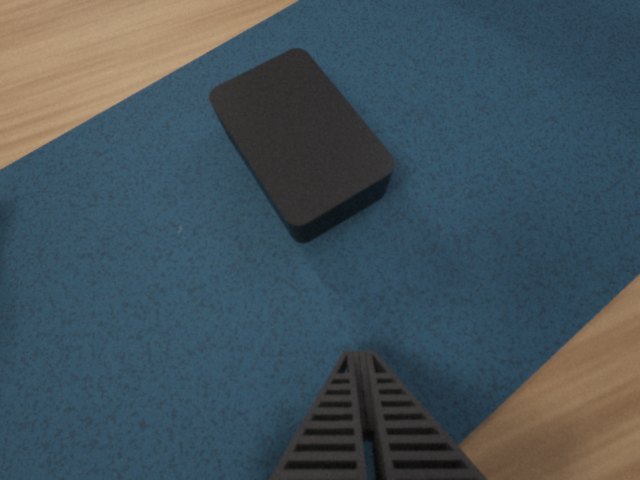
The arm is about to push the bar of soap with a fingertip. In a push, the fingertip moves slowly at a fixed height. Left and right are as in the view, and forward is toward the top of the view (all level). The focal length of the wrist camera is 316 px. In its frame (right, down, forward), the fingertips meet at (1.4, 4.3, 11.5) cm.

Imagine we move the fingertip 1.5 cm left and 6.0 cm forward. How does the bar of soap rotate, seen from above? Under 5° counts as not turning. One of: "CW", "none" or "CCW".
none

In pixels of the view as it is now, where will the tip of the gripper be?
(316, 205)

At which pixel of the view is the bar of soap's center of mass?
(299, 143)
